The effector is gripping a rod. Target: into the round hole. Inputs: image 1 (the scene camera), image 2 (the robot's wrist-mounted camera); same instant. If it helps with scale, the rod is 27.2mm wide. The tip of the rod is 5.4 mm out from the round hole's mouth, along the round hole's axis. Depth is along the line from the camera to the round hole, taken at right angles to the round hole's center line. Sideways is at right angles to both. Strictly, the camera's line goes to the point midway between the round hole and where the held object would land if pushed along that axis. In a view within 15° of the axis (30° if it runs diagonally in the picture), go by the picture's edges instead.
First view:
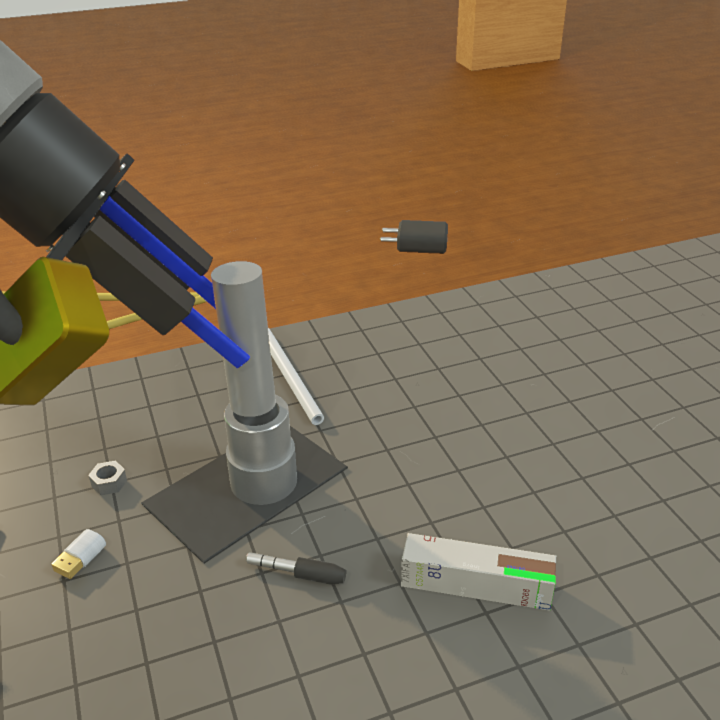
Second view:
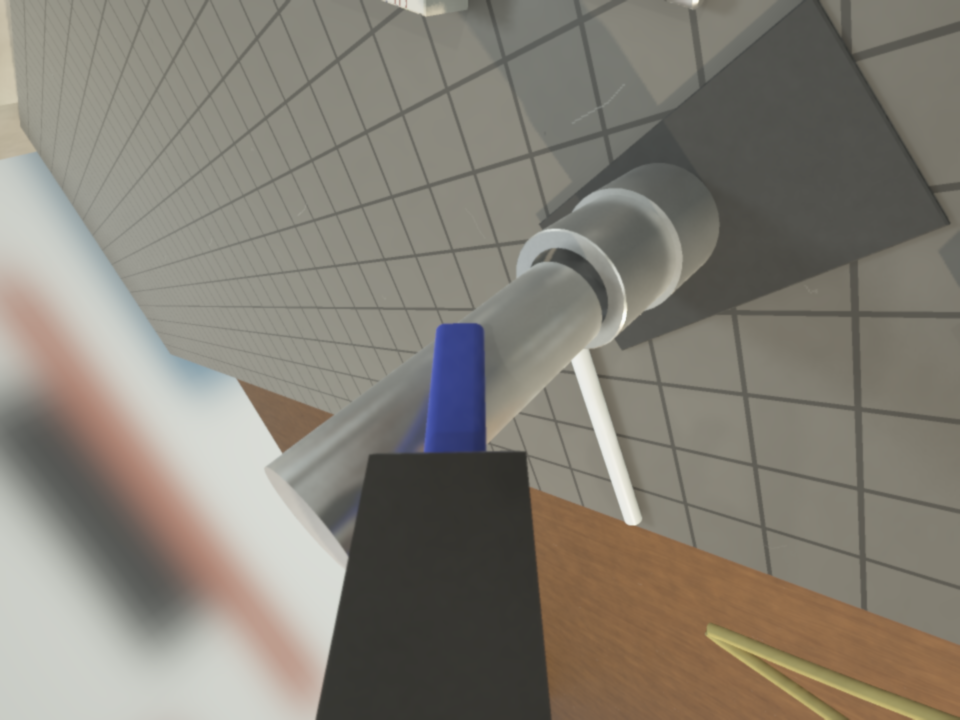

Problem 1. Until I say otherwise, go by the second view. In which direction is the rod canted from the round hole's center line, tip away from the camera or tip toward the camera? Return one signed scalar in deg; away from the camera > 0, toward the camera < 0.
-1.2

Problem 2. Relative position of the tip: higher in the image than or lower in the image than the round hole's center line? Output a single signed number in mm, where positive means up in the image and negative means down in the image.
-1.8

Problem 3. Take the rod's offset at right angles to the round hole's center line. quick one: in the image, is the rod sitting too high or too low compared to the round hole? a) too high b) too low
b

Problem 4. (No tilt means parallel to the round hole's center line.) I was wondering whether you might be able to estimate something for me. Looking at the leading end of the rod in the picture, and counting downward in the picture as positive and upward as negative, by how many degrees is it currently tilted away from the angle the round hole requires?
-2.7°
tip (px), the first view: (253, 402)
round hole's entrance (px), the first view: (256, 410)
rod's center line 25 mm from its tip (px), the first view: (248, 367)
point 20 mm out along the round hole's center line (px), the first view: (253, 384)
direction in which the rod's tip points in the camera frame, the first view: [0.03, 0.84, 0.54]
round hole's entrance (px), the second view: (566, 292)
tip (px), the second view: (559, 305)
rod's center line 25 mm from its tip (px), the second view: (505, 351)
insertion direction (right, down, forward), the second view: [0.67, -0.50, 0.55]
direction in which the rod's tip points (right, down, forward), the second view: [0.65, -0.54, 0.53]
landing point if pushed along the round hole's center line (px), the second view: (570, 297)
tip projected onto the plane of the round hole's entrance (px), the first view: (253, 410)
